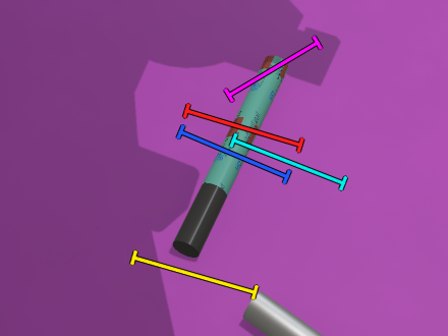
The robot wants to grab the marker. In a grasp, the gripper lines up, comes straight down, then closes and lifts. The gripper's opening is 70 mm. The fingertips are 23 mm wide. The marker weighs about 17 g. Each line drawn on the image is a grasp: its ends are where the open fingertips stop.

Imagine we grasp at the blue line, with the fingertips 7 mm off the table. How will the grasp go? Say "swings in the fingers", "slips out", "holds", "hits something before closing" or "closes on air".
holds
